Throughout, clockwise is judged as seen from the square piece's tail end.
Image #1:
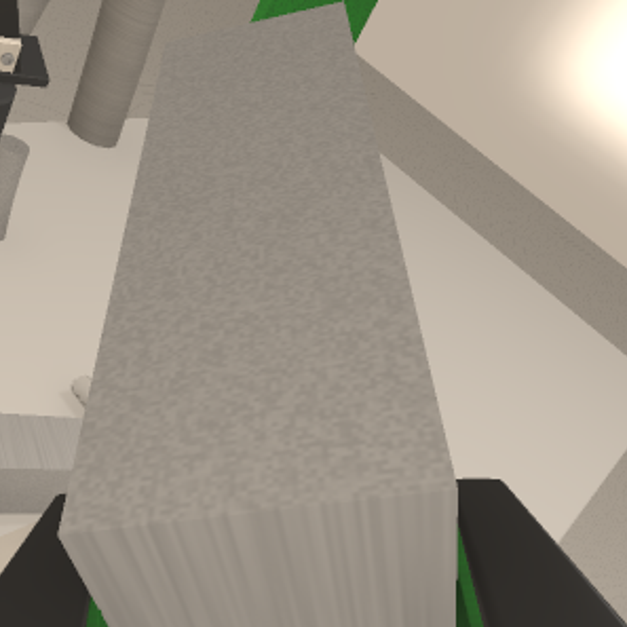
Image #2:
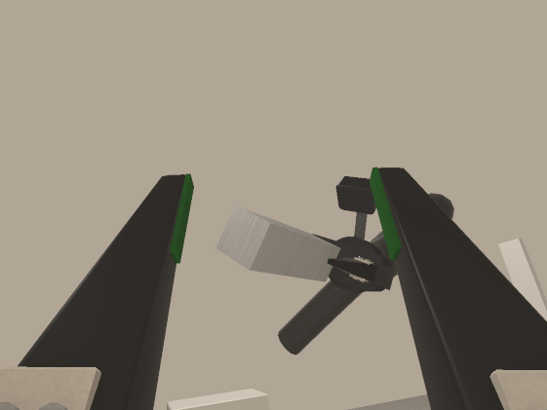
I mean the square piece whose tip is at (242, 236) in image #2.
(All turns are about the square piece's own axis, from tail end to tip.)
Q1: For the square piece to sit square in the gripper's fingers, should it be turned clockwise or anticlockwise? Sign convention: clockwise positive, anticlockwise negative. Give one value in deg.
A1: +8.0
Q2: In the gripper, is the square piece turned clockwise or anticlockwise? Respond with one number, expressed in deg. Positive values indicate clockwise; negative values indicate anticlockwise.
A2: -8.0
